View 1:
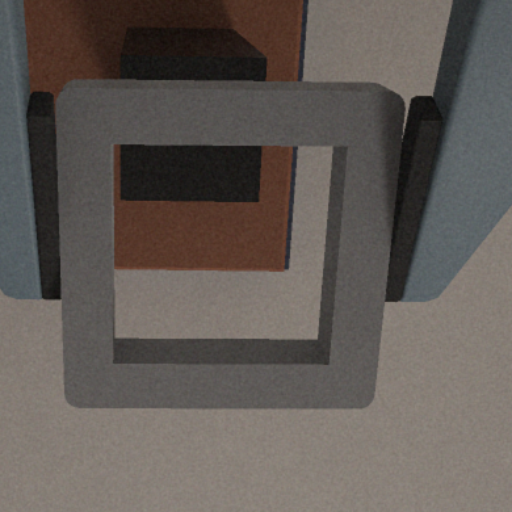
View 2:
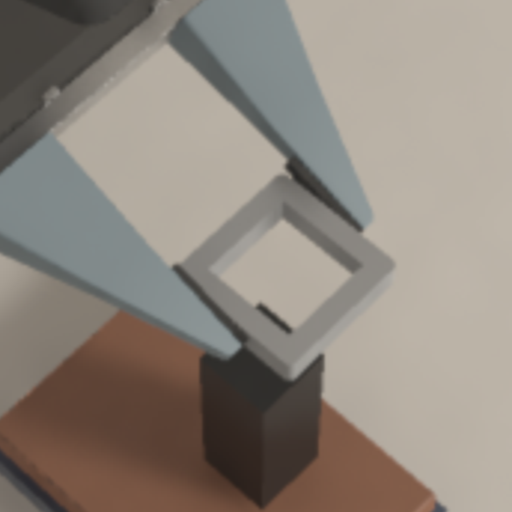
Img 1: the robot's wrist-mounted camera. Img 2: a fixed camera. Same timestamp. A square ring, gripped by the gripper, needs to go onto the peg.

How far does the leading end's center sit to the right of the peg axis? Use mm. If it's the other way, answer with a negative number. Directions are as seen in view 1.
+1.5
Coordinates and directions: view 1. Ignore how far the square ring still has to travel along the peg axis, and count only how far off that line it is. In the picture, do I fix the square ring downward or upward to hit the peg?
Fix it upward in the picture.
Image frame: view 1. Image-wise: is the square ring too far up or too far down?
Too far down
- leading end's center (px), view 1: (220, 240)
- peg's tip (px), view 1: (191, 131)
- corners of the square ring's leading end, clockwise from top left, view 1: (61, 78), (389, 82), (359, 381), (69, 380)
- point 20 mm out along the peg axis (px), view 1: (198, 155)
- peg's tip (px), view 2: (261, 356)
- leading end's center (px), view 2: (285, 284)
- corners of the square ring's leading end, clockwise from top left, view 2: (174, 286), (281, 189), (396, 281), (289, 383)
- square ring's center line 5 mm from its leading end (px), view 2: (285, 273)
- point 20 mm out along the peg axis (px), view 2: (262, 319)
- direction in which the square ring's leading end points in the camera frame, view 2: [0.00, 0.45, 0.89]
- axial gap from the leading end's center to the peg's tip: 42.4 mm
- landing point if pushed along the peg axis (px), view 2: (282, 366)
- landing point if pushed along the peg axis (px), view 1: (201, 167)
